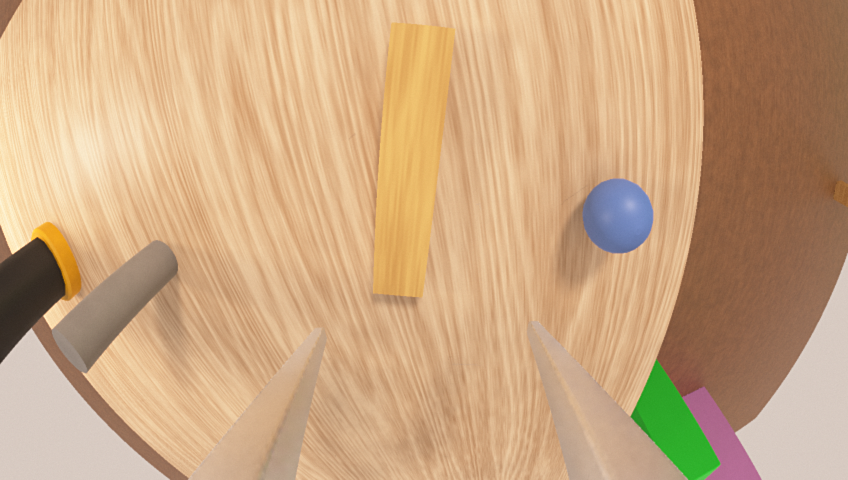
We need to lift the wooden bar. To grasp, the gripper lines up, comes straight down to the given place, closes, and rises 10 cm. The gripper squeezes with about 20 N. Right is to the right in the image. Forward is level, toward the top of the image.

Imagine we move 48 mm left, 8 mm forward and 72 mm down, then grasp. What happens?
A finger hits the wooden bar on the way in.

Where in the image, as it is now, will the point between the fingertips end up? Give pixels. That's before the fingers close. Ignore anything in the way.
(340, 235)
